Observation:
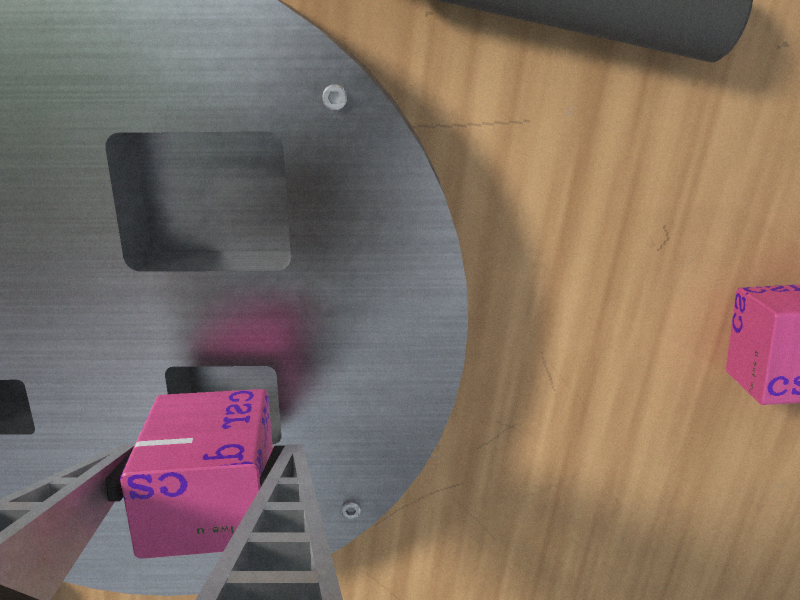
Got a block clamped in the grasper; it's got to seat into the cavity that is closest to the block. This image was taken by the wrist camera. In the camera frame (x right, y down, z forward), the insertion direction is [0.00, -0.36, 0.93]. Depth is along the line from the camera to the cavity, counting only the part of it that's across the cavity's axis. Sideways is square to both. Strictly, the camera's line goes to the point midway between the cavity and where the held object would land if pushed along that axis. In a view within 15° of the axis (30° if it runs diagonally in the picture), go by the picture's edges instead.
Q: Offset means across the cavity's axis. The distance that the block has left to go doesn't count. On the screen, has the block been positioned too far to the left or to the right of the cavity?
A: It has been positioned too far to the right.

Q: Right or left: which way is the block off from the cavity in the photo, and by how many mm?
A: Right, 0.7 mm

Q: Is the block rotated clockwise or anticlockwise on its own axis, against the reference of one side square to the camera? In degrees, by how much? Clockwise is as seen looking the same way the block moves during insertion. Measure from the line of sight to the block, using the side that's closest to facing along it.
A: Anticlockwise, 18 degrees

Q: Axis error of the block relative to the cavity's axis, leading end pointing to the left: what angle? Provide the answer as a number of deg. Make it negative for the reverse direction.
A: 6

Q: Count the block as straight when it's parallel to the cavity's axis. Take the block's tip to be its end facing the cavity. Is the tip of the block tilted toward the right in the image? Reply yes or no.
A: no

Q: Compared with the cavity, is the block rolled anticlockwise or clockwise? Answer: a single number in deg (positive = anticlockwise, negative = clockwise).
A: 0
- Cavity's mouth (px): [224, 406]
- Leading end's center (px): [216, 429]
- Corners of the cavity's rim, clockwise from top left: [163, 366], [275, 366], [282, 444], [175, 444]
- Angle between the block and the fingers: 11 degrees
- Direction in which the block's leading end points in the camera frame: [-0.12, -0.36, 0.92]
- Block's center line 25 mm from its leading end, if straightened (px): [182, 497]
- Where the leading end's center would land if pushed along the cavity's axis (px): [227, 406]
